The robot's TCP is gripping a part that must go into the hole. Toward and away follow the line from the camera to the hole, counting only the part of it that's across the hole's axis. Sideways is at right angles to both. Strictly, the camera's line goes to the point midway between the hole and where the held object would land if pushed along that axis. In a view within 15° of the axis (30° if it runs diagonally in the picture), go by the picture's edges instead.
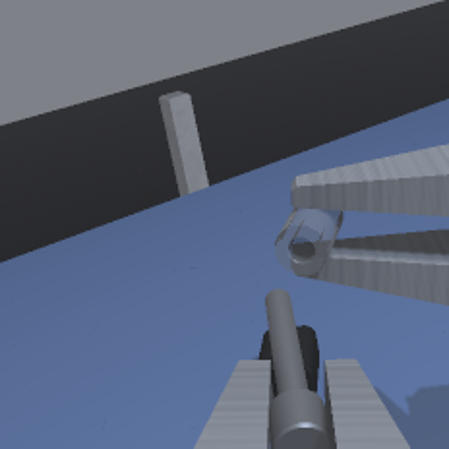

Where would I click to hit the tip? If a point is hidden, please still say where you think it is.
(277, 298)
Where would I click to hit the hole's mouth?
(301, 250)
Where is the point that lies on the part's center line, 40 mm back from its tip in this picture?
(298, 424)
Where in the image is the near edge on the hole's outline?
(306, 239)
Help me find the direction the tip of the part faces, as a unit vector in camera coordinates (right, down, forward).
[-0.11, -0.34, 0.93]
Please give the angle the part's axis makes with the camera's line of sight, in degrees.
33°
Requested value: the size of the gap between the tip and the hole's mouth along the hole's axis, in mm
22 mm
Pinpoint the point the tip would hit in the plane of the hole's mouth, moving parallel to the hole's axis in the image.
(299, 254)
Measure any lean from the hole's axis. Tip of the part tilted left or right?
Left
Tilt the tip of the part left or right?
Right
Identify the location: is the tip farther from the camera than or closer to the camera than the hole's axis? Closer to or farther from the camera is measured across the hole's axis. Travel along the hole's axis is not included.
farther
